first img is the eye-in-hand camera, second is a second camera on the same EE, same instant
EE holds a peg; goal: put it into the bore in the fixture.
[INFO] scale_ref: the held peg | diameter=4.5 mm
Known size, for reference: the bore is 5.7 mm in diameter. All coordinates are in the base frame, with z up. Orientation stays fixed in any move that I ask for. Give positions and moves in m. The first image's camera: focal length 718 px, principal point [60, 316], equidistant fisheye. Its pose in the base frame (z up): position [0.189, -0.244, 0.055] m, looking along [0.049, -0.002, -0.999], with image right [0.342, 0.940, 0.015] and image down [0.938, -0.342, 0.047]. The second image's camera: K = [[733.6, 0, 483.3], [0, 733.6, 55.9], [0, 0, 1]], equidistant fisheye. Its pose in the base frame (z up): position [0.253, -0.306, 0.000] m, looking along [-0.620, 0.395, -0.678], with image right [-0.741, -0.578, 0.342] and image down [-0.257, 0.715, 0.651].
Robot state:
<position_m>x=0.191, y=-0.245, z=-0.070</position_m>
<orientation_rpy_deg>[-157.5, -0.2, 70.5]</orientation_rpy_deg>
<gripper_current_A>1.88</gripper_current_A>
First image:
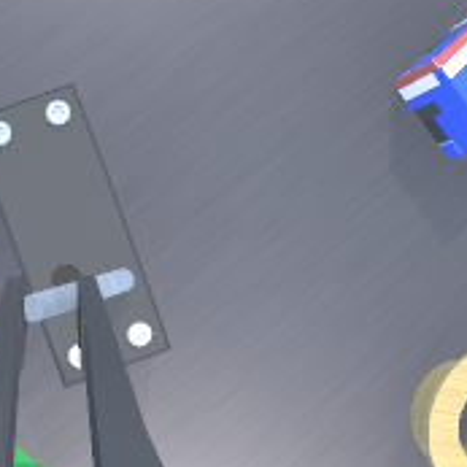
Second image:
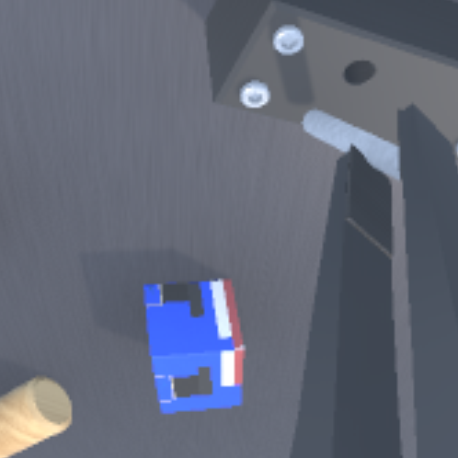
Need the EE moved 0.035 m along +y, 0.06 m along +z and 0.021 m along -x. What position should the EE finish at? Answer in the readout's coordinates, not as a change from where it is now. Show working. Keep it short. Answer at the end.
Now at x=0.191, y=-0.245, z=-0.070
Move by x=-0.021, y=0.035, z=0.060
x: 0.191 - 0.021 = 0.170
y: -0.245 + 0.035 = -0.210
z: -0.070 + 0.060 = -0.010
Answer: x=0.170, y=-0.210, z=-0.010
